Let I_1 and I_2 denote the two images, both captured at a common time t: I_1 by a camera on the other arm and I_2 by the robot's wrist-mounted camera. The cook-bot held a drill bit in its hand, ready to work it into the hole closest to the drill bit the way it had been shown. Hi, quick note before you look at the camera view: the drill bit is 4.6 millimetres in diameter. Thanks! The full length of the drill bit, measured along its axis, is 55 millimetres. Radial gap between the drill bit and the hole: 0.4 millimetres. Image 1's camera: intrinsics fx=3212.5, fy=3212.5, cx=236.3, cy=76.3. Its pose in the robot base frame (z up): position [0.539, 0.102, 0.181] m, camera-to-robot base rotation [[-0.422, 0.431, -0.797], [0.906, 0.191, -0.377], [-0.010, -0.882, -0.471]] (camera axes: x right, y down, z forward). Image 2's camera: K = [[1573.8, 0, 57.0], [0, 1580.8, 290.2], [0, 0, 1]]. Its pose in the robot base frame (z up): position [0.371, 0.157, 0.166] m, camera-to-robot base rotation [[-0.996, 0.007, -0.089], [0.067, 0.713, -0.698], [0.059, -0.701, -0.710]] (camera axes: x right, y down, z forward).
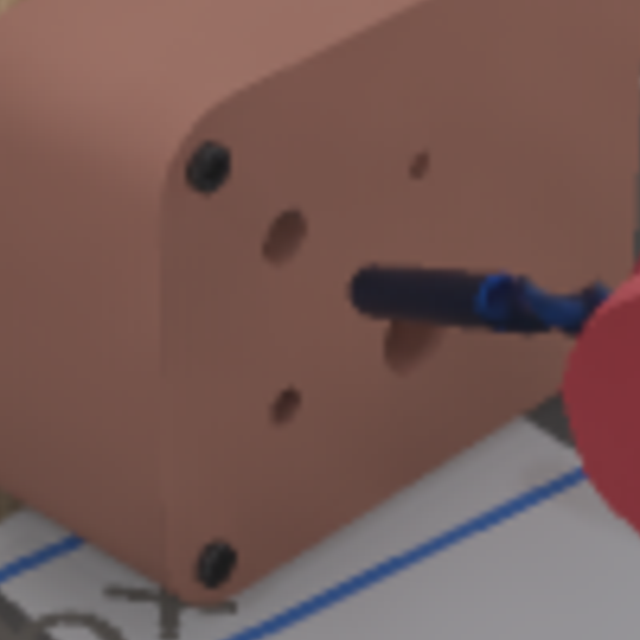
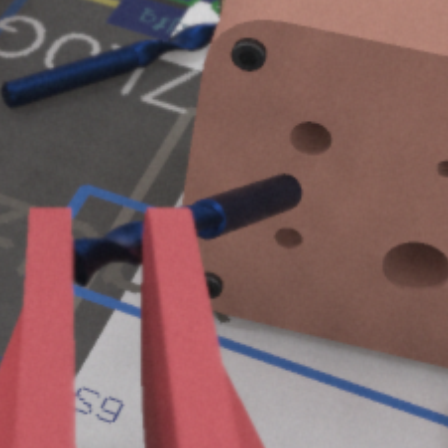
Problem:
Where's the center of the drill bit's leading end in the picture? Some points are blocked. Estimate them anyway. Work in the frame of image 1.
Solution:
(371, 290)

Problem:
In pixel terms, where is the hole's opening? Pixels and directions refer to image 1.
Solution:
(285, 238)

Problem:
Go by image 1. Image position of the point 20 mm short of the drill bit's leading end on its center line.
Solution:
(478, 300)

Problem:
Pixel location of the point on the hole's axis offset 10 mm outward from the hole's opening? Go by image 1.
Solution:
(370, 280)

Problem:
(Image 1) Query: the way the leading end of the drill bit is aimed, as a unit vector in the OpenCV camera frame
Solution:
[-0.38, 0.02, 0.92]

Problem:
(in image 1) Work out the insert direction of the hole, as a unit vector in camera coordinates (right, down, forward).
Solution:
[-0.71, -0.32, 0.62]

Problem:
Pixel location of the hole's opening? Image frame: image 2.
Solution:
(310, 138)

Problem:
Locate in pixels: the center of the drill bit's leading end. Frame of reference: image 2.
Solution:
(285, 191)

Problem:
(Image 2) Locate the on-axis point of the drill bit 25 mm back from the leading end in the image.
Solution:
(203, 220)

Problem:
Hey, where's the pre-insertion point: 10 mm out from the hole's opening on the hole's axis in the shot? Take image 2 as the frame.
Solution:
(298, 187)

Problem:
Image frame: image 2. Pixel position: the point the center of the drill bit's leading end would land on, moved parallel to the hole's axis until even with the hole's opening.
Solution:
(300, 136)

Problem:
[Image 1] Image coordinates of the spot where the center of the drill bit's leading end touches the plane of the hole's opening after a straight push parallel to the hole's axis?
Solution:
(274, 243)

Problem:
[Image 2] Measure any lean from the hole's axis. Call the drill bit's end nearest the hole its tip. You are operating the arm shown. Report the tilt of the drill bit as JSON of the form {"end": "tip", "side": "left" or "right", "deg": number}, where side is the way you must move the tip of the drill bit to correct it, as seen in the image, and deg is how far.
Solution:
{"end": "tip", "side": "left", "deg": 18}

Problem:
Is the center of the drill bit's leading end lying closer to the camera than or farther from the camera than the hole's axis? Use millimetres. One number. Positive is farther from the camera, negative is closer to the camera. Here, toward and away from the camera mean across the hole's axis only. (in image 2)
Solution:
0.0

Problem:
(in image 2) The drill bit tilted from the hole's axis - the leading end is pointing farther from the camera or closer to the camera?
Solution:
farther

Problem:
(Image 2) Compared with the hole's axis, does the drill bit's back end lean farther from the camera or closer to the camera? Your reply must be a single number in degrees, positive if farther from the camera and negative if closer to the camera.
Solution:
-28

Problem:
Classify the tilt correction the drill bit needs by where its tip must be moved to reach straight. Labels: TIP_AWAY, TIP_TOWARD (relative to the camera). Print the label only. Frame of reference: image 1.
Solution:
TIP_TOWARD

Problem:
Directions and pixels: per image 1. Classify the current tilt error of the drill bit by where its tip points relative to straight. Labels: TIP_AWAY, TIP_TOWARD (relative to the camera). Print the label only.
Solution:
TIP_AWAY
